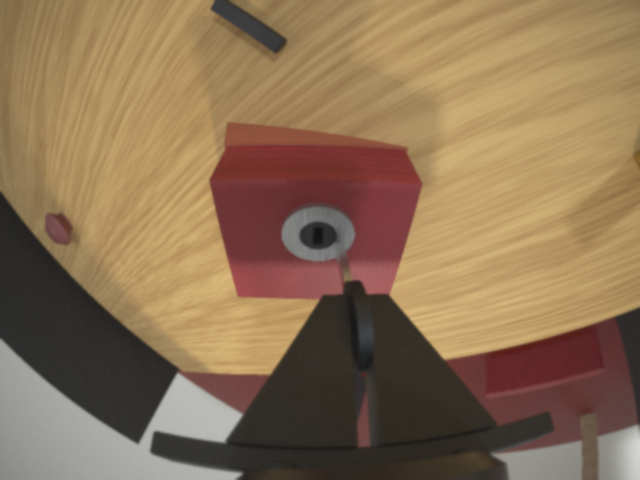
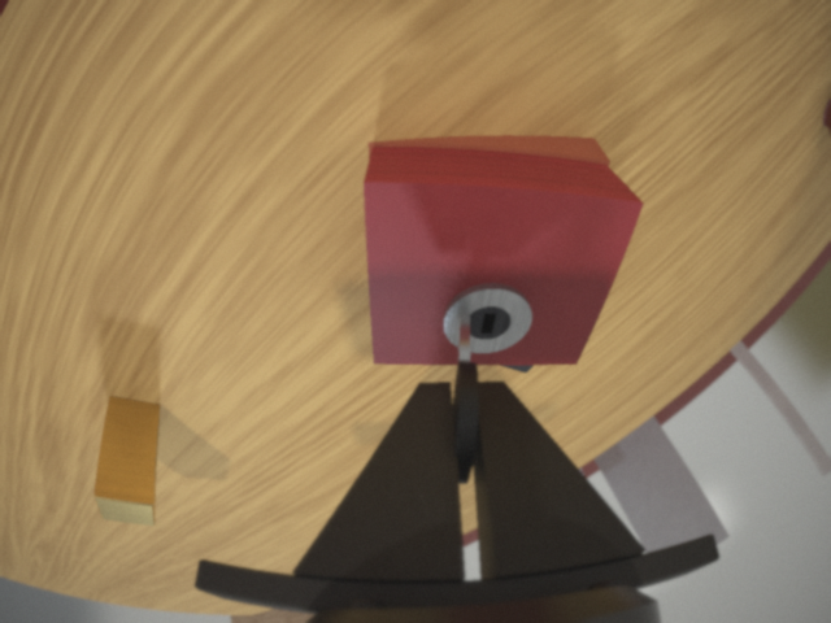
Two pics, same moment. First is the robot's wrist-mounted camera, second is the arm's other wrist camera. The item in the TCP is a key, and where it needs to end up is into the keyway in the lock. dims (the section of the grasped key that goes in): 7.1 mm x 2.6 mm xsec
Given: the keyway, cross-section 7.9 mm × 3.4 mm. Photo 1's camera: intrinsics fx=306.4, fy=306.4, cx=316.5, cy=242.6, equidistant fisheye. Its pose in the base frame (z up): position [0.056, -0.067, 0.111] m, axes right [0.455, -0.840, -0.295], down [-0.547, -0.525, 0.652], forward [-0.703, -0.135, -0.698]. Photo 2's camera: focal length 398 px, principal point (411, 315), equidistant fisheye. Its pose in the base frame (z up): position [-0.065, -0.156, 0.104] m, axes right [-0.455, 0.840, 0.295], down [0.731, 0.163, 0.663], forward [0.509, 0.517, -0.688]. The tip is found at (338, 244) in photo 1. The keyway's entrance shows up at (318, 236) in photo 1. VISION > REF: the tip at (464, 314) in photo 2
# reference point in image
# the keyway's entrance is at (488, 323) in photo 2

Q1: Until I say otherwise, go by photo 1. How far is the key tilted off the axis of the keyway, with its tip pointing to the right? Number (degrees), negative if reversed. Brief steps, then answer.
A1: Tip at (338, 244)
30 mm back along its center line: (353, 315)
If it were straight, that would be at (343, 316)
The difference has a component of 10.4 px to the right
At about 3.47 px/mm, that's 10.4 / 3.47 = 3.0 mm
Its back end leans asin(3.0 / 30) = 6° that way, so its tip points to the left
Answer: -6

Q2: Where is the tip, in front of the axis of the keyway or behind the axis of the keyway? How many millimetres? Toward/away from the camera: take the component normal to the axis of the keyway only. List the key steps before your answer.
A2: Photo 1: tip at (338, 244), keyway at (318, 236)
Photo 2: tip at (464, 314), keyway at (488, 323)
Let g be the gap along the axis, d the offset away from photo 1's camera, and s the offset to the right in photo 1
s ≈ 7.0 mm
In photo 1 it looks 3.0 mm out along the axis: 0.67 g + 0.74 d - 0.04 s = 3.0
In photo 2 it looks -3.6 mm out along the axis: 0.72 g - 0.68 d - 0.15 s = -3.6
Solving: g = 0.3 mm, d = 4.1 mm
Answer: behind, 4.1 mm

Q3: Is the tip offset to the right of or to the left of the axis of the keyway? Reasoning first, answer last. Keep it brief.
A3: Tip at (338, 244), keyway at (318, 236)
Gap along the axis ≈ 0.3 mm
Pushed straight in, it lands at (338, 243)
Its miss has a component of 20.0 px to the right
Scale that way ≈ 2.87 px/mm
Offset = 20.0 / 2.87 = 7.0 mm
Answer: right
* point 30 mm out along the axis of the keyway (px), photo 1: (318, 308)
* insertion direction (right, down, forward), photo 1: [0.00, -0.69, 0.73]
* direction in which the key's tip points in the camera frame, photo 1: [-0.10, -0.68, 0.73]
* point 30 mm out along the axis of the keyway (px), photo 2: (504, 414)
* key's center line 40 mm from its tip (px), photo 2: (461, 448)
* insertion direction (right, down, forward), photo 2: [0.00, -0.69, 0.73]
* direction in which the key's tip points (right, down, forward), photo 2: [0.10, -0.69, 0.72]
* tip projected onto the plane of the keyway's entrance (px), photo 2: (464, 313)

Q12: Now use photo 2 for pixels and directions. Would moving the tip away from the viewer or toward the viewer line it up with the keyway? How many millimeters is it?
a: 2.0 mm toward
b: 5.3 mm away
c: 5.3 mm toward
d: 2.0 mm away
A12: b

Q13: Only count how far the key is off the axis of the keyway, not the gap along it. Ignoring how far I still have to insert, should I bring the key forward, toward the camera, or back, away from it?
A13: I should bring it back.
